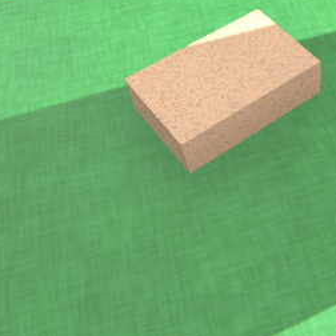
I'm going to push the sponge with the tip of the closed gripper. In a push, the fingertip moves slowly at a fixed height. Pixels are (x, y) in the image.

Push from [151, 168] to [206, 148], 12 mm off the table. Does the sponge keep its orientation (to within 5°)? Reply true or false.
false
